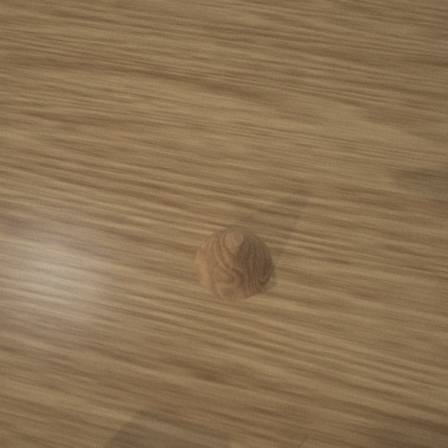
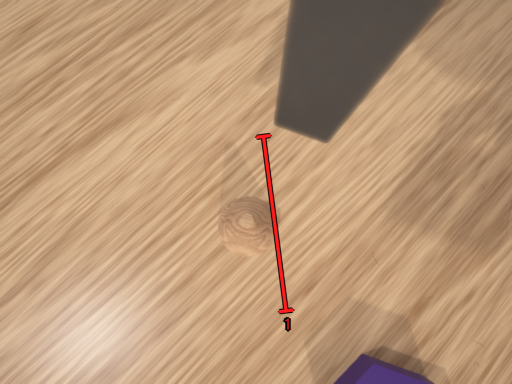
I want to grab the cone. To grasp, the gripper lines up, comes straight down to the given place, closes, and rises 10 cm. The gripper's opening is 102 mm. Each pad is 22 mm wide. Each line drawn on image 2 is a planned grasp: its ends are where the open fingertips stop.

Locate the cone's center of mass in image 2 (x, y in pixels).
(247, 224)
